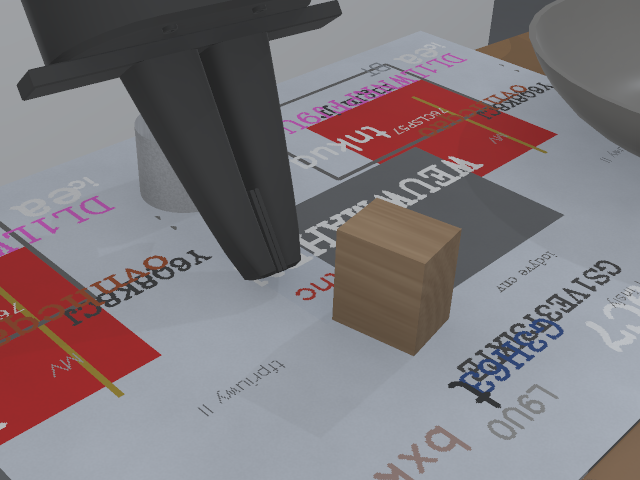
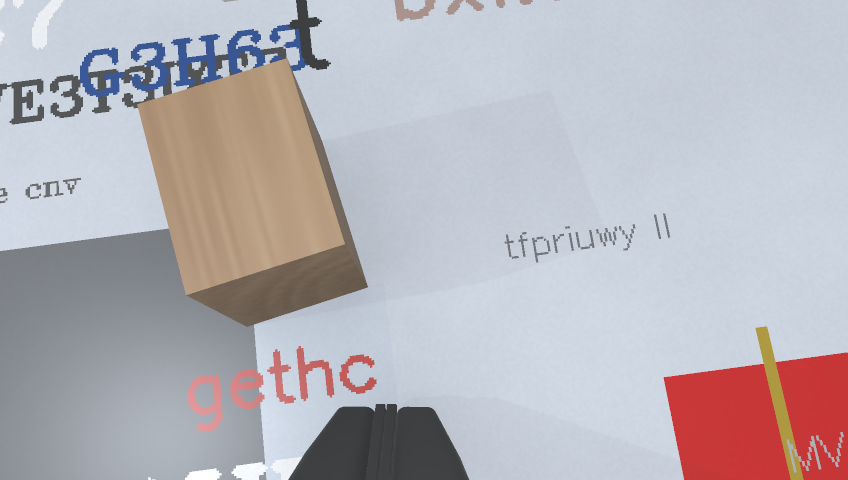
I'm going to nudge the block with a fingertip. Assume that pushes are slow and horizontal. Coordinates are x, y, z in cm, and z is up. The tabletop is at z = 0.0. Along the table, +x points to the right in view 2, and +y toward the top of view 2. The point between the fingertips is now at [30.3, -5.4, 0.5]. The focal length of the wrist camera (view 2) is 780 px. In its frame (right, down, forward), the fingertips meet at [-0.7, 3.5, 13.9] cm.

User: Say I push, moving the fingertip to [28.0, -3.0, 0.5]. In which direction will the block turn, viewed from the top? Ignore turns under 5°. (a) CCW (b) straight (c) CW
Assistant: c
